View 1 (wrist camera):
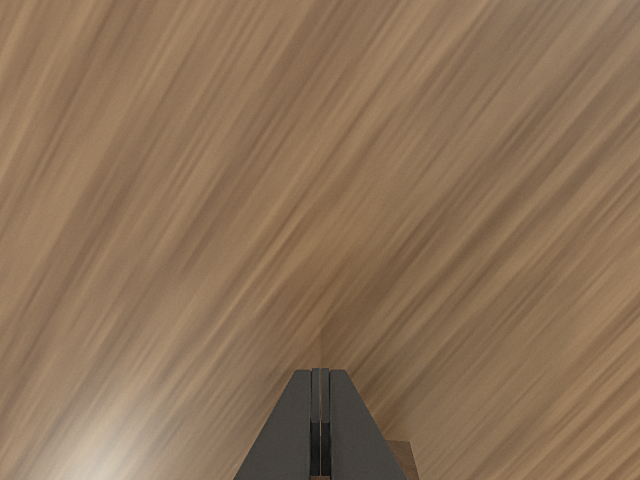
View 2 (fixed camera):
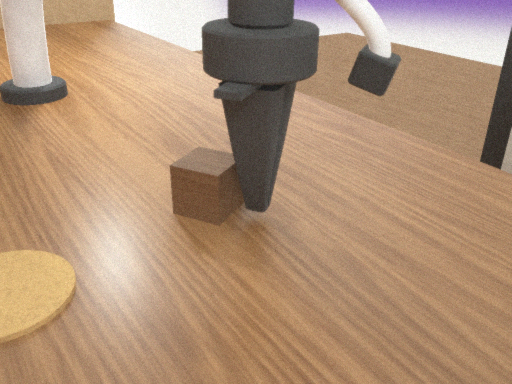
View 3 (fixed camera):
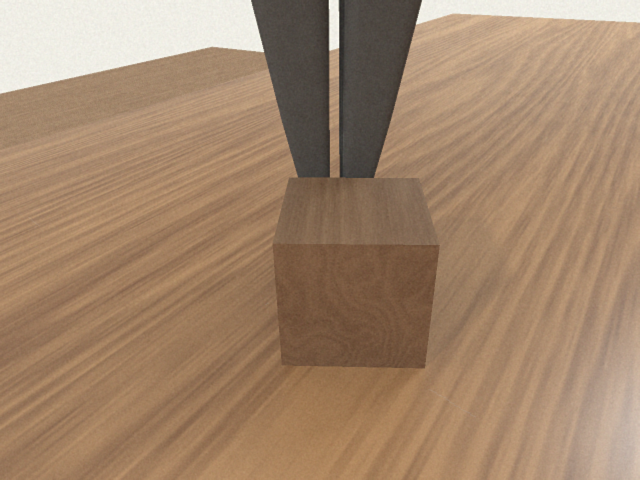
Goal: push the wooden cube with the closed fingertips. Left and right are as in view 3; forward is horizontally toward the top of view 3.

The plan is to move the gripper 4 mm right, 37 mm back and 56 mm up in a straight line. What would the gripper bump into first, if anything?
The wooden cube
